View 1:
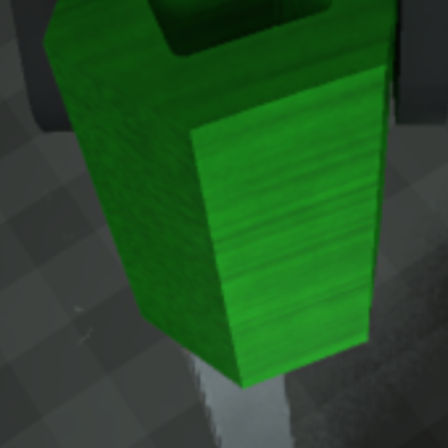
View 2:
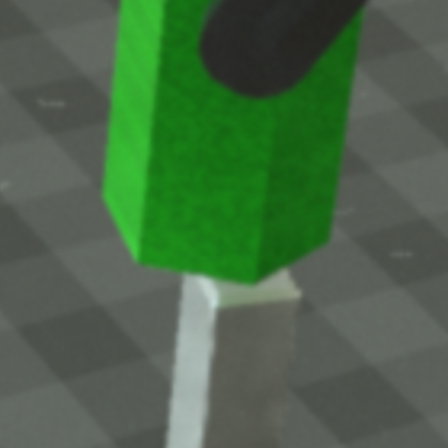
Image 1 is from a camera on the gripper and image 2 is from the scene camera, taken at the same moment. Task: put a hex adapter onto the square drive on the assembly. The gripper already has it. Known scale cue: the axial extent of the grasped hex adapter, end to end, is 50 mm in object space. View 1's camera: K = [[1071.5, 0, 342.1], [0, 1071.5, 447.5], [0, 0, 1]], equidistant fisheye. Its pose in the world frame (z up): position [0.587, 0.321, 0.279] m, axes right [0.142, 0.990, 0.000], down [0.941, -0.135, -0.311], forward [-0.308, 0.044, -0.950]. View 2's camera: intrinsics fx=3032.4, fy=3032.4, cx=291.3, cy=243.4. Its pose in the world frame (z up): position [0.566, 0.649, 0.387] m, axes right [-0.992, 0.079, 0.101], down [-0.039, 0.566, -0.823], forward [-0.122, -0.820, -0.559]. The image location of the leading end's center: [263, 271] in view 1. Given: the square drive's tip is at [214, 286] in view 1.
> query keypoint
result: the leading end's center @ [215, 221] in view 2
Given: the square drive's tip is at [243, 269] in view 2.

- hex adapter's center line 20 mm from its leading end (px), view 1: [251, 179]
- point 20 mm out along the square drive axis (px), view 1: [195, 207]
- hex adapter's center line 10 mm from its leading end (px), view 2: [223, 157]
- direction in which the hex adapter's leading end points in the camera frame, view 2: [-0.11, 0.82, 0.56]
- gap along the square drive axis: 12.0 mm
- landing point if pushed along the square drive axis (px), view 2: [208, 296]
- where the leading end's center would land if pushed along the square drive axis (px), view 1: [269, 315]
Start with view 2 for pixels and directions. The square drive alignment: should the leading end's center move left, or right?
right
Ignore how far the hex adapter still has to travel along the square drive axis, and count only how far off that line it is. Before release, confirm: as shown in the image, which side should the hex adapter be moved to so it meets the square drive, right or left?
Right
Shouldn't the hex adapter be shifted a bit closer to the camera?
No
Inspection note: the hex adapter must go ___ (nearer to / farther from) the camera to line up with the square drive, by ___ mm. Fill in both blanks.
Farther from, 7.2 mm
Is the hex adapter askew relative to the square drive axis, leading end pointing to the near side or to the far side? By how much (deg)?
0.4 degrees to the far side
